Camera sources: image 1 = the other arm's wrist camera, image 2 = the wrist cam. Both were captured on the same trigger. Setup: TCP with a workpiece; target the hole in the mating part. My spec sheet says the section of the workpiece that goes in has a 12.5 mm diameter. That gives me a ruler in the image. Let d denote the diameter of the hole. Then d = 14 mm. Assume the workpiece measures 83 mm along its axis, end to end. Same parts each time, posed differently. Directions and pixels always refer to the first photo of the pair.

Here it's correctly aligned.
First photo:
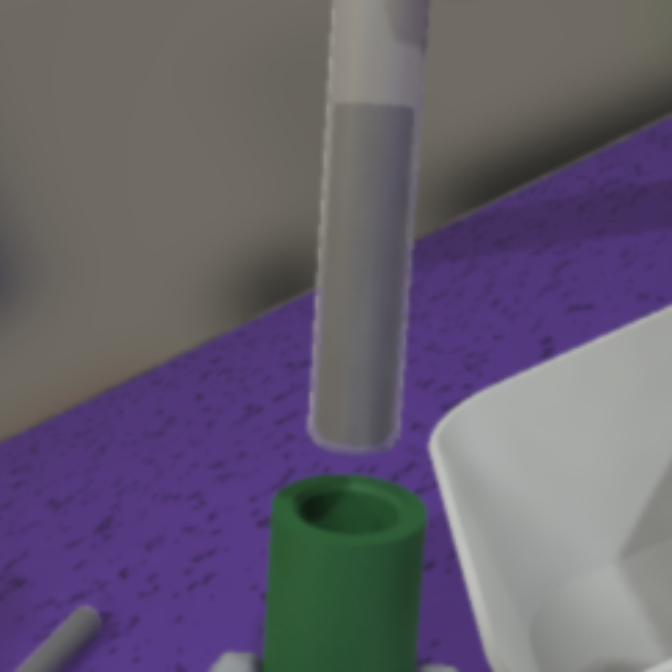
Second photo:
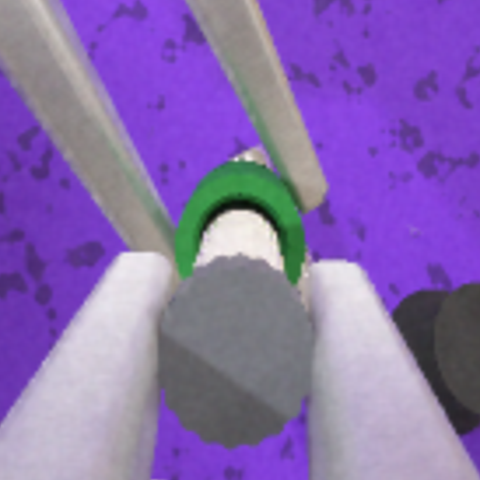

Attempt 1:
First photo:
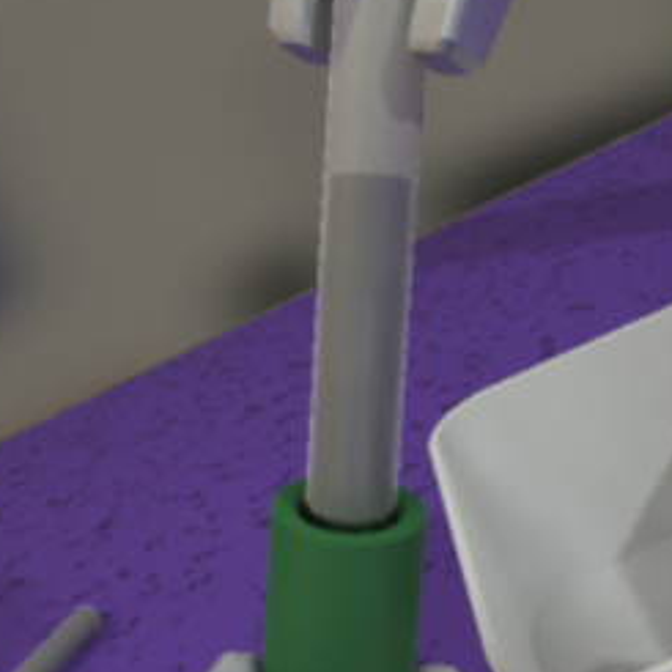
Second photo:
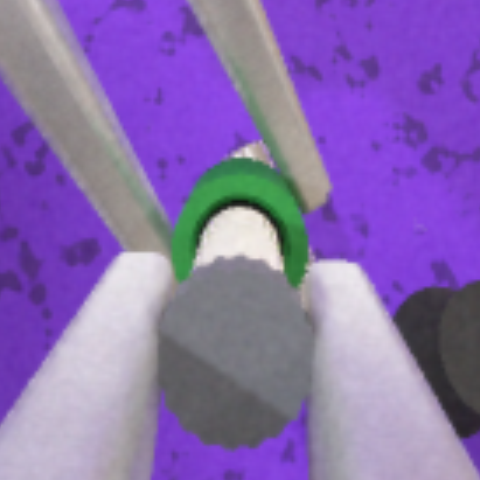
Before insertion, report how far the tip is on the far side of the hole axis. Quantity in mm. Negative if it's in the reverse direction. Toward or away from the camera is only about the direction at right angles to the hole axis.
0.1

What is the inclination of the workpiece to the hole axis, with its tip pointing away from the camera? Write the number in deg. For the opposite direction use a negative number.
0

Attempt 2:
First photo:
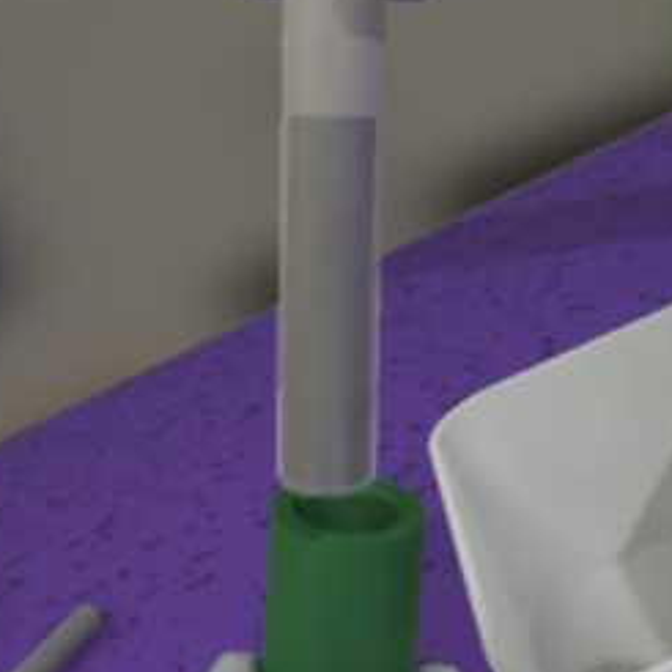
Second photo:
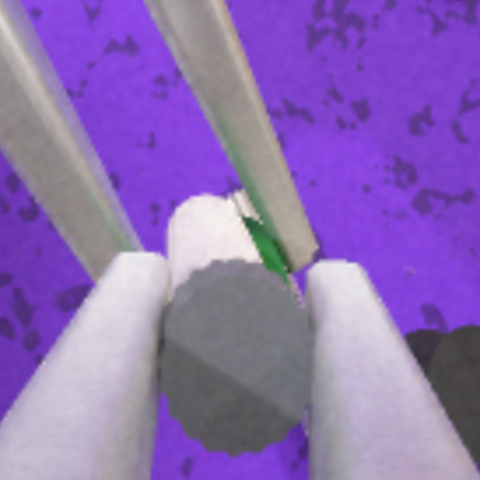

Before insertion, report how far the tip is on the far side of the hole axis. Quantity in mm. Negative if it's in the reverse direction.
-11.9

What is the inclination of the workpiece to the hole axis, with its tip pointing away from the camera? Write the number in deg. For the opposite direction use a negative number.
-4

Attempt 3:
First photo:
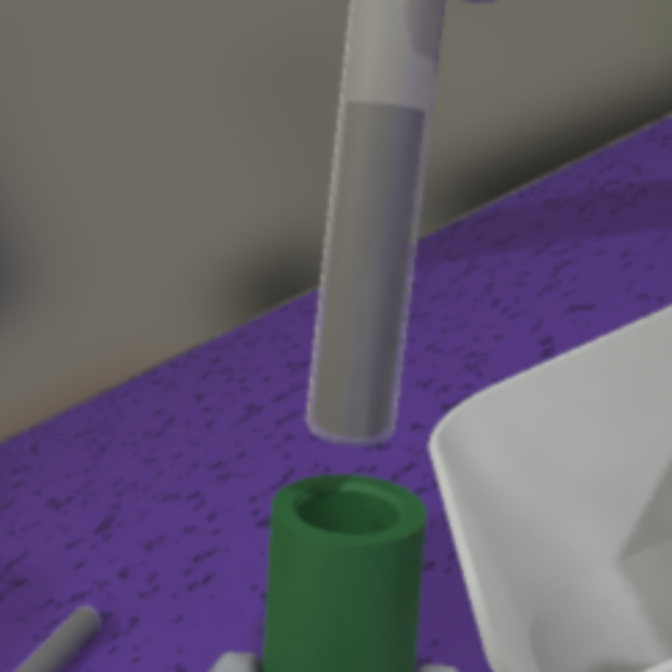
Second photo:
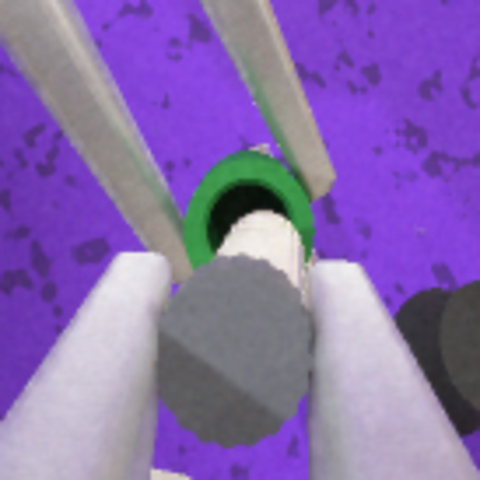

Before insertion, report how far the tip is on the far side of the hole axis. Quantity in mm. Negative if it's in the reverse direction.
3.5

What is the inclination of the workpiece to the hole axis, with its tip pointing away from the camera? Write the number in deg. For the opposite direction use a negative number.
1

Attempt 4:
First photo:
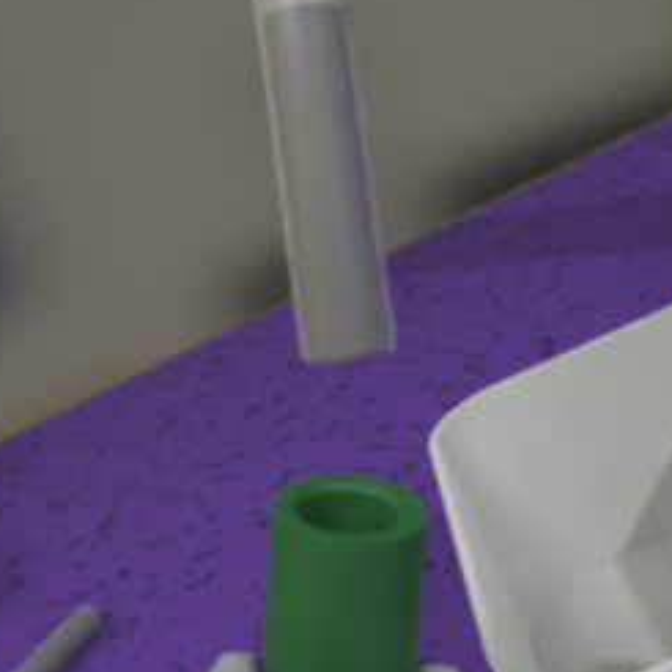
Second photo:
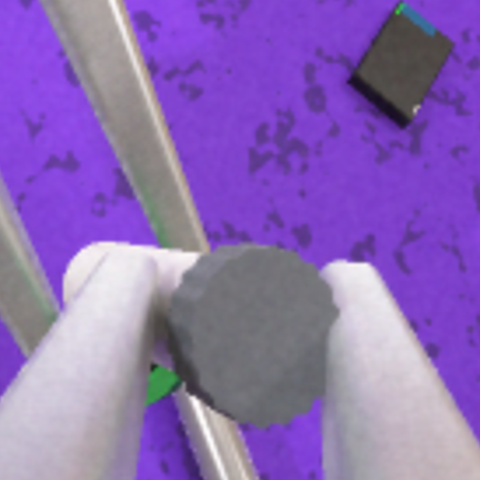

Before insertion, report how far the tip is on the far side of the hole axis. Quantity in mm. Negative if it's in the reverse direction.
-6.3

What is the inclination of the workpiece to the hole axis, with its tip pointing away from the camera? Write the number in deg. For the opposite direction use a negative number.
-13

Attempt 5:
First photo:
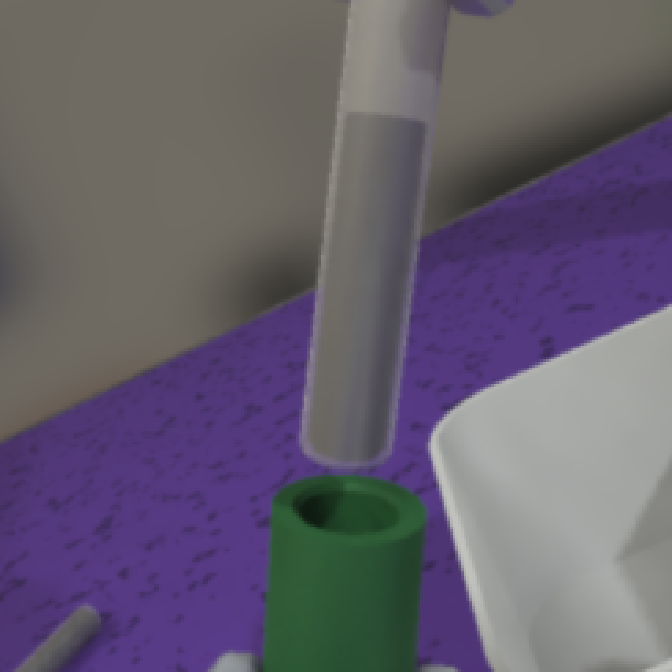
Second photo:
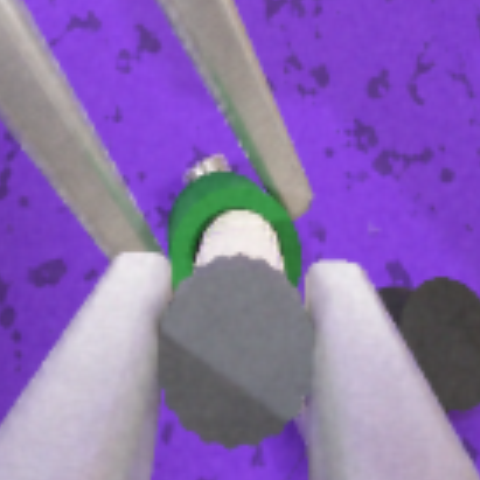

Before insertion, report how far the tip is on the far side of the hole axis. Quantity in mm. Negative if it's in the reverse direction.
-1.6

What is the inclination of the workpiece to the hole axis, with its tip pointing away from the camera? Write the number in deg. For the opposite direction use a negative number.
2
